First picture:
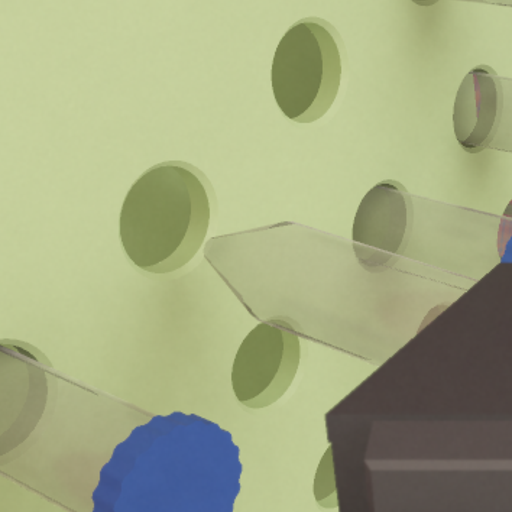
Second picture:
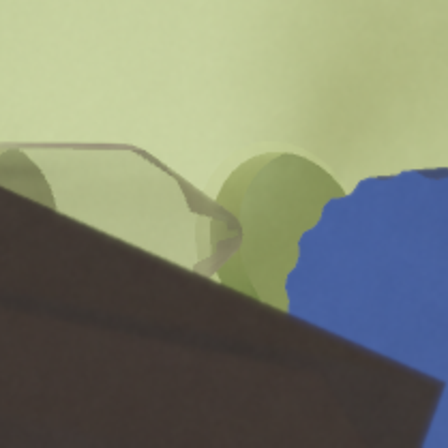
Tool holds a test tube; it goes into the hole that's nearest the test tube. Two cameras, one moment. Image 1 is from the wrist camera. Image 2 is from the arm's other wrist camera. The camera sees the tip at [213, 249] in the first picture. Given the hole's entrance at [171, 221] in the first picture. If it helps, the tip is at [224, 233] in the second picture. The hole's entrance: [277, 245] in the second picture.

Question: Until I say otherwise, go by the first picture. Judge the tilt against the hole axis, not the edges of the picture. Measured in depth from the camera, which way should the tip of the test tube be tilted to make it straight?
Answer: Away from the camera

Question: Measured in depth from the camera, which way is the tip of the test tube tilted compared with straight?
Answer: Toward the camera

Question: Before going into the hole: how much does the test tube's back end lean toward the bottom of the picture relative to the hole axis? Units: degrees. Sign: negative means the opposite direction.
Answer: 1

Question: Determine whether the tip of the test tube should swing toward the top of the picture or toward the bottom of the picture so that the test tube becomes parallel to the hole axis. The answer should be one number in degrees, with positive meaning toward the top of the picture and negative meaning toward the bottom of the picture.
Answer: -1

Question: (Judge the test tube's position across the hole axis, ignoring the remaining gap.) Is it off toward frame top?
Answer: No

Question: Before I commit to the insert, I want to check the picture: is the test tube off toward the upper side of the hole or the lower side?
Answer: It's off toward the lower side in the picture.

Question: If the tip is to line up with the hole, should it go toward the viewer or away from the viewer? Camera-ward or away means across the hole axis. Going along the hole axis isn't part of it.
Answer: toward

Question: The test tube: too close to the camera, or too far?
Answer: Too far

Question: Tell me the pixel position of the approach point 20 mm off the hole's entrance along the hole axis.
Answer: [239, 242]

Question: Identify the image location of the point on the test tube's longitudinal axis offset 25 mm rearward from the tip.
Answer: [306, 281]

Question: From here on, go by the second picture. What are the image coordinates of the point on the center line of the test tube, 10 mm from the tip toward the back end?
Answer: [169, 235]

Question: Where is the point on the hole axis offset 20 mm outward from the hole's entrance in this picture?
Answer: [172, 259]

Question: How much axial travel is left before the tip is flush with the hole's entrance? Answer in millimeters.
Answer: 12.6 mm

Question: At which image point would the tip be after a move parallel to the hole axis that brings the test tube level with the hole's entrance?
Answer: [288, 225]

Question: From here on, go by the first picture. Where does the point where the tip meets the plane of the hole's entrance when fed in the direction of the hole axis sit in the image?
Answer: [171, 236]
